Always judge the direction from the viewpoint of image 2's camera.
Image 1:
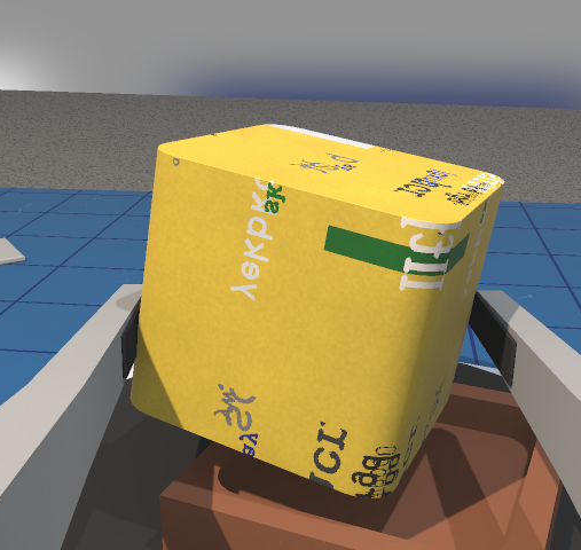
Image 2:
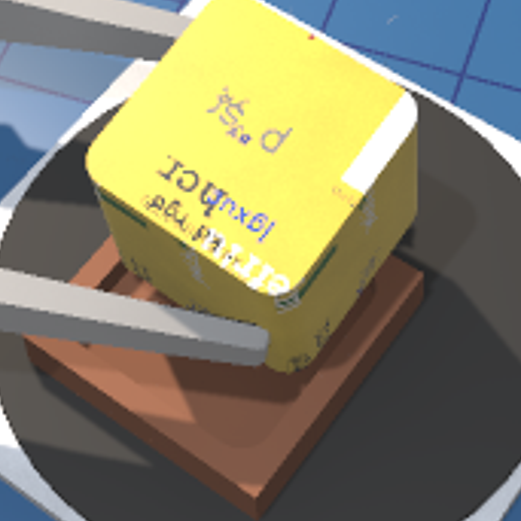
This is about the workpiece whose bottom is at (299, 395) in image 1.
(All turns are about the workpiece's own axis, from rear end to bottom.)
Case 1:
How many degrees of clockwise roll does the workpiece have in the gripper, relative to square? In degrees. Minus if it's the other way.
24
